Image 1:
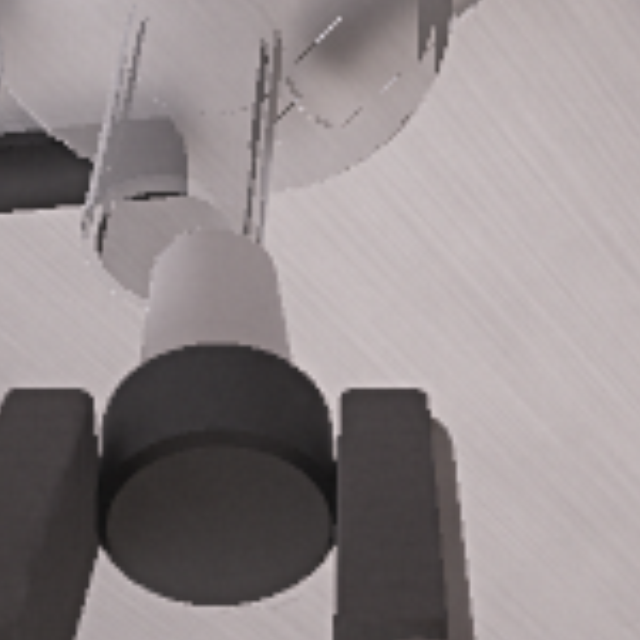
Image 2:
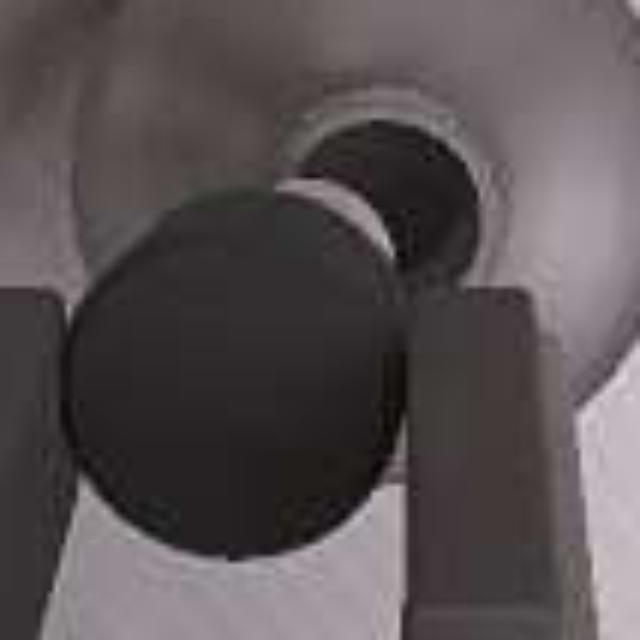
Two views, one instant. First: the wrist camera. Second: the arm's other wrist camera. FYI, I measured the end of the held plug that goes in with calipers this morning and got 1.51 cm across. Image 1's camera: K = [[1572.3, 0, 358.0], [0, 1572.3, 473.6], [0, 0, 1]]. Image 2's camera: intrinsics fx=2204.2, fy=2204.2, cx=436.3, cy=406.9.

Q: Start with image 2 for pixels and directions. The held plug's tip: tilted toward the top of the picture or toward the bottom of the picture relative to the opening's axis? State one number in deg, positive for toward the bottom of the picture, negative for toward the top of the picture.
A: -7
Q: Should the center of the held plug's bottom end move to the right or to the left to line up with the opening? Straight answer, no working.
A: Right
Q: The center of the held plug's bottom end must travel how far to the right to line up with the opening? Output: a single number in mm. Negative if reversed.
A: +5
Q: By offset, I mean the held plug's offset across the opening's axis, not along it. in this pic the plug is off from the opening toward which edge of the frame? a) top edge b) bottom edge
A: b
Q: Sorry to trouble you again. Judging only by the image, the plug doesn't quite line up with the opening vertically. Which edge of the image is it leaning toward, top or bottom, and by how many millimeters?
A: Bottom, 2 mm
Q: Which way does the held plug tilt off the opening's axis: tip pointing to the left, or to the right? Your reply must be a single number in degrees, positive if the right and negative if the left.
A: +6
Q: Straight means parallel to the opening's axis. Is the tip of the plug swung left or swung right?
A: It's swung right.
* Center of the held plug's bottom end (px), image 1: (214, 280)
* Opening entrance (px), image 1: (171, 250)
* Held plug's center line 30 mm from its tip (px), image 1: (218, 476)
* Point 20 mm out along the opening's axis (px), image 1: (149, 385)
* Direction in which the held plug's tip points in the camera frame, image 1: [-0.08, -0.67, 0.74]
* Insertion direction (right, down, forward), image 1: [0.03, -0.76, 0.65]
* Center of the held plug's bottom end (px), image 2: (308, 263)
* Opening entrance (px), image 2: (380, 222)
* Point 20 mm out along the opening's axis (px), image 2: (381, 245)
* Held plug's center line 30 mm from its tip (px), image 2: (244, 370)
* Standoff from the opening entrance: 7 mm
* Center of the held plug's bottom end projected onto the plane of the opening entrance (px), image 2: (311, 253)
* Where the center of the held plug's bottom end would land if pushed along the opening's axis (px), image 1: (220, 233)
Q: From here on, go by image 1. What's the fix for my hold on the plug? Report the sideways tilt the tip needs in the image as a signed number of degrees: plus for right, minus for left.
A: 5°
